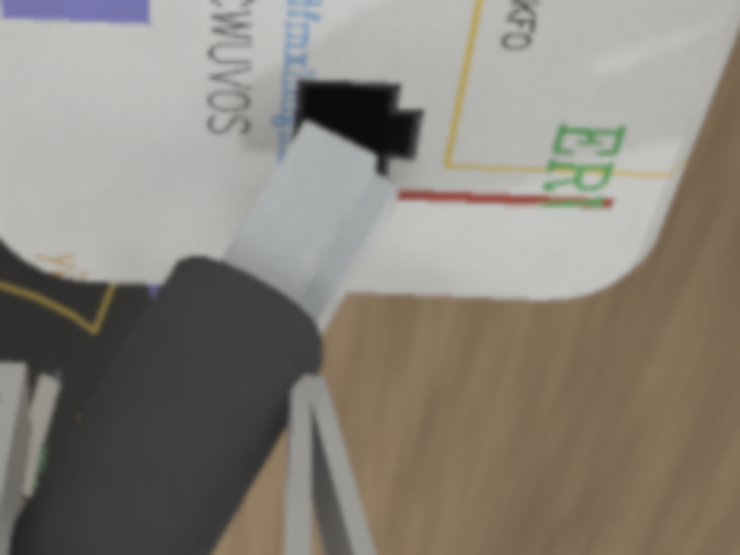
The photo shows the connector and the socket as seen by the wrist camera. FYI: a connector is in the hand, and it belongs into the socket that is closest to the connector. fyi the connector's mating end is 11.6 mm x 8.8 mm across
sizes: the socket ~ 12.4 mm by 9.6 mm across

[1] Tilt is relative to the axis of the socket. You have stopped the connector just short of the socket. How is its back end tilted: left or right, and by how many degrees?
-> Left, 28°
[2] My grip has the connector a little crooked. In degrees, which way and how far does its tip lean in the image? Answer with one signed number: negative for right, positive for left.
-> -28°
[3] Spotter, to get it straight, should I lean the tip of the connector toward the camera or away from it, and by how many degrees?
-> Away from the camera, 11°
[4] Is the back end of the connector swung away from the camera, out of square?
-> Yes
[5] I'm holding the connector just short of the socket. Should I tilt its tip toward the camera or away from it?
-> Away from the camera.
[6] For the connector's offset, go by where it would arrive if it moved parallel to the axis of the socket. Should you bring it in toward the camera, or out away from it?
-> In toward the camera
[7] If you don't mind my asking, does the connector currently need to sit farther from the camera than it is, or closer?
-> closer
